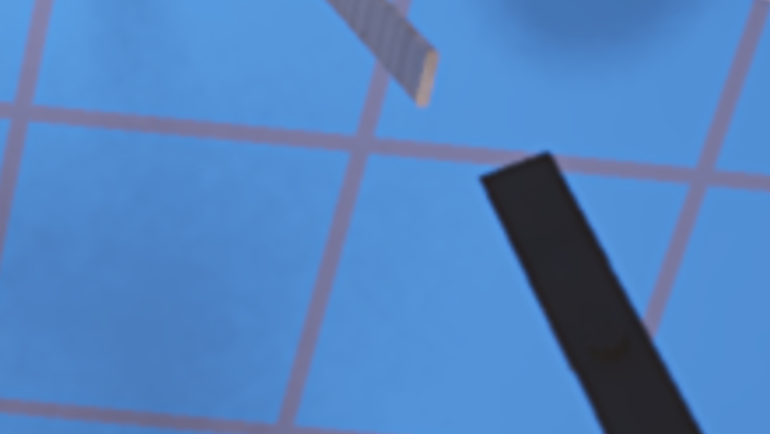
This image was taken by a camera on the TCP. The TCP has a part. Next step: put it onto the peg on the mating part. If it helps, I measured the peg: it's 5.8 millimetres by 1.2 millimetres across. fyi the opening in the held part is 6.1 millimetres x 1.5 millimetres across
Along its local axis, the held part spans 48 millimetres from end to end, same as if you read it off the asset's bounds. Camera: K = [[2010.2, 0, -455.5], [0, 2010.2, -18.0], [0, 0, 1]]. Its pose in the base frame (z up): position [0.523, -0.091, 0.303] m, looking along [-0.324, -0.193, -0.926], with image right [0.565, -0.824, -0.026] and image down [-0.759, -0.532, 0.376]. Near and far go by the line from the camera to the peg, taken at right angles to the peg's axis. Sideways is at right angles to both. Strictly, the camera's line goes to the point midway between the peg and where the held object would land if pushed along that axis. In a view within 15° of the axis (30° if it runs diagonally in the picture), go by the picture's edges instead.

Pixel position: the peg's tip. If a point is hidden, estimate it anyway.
[427, 78]
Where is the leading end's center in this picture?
[534, 208]
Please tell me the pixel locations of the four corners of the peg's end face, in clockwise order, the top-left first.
[427, 50], [441, 50], [427, 107], [414, 106]
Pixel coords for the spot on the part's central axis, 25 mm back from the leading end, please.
[632, 400]
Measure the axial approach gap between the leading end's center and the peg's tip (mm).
15.6 mm
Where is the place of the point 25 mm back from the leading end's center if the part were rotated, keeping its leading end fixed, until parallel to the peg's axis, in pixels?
[680, 370]
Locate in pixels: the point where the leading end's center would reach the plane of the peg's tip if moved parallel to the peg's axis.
[461, 127]
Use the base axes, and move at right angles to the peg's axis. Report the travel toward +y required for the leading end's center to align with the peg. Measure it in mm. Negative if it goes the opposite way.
6.0
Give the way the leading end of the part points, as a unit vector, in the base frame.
[0.15, -0.03, -0.99]
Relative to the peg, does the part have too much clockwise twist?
No.
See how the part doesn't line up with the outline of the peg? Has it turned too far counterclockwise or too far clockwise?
counterclockwise
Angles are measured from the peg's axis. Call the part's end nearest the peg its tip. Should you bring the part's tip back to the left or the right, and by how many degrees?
The left, 9°
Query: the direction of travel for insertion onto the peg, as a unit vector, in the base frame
[0.00, 0.00, -1.00]
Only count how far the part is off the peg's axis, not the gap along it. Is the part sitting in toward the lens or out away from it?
out
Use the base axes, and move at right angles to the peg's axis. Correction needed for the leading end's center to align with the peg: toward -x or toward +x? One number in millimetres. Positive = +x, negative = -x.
1.8
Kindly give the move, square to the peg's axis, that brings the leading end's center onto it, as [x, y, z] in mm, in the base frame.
[1.8, 6.0, 0.0]
